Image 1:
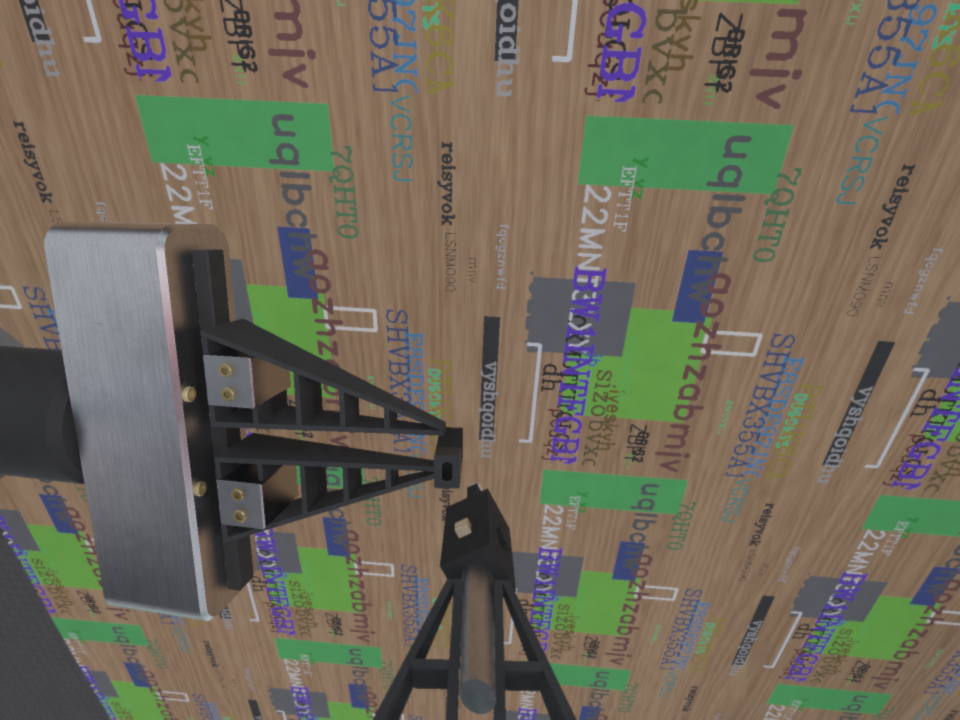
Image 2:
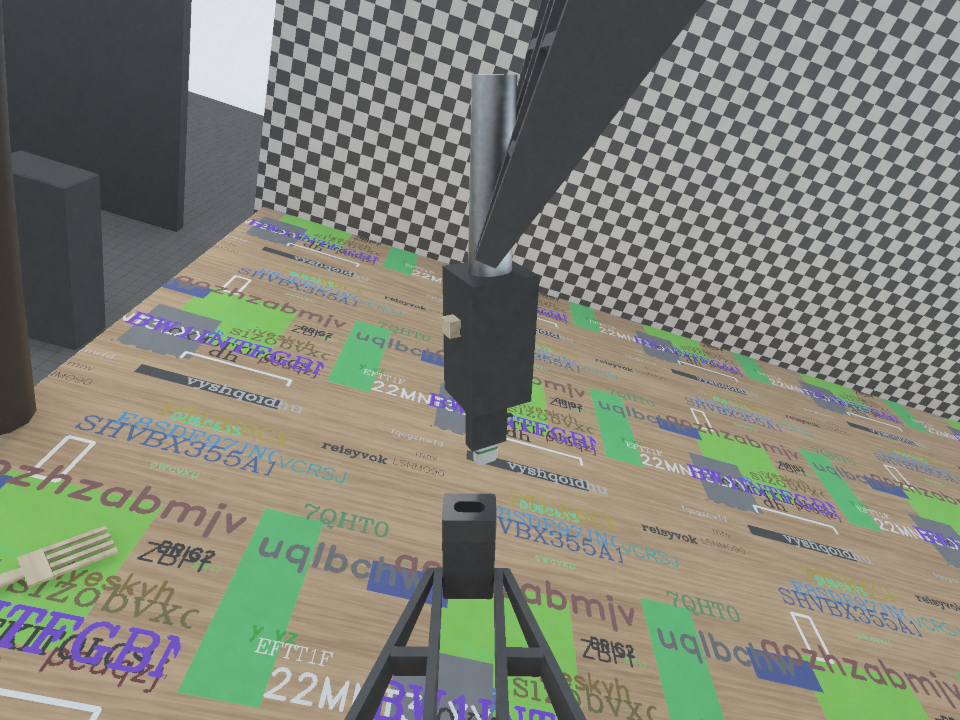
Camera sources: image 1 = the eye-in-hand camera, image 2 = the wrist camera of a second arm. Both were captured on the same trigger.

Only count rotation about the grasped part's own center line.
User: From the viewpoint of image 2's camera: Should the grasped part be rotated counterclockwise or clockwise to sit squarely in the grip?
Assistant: clockwise
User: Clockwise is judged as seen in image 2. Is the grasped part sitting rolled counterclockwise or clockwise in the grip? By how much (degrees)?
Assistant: 28 degrees counterclockwise
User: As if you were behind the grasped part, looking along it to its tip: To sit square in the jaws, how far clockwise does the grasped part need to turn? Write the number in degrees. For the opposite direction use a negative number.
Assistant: 28
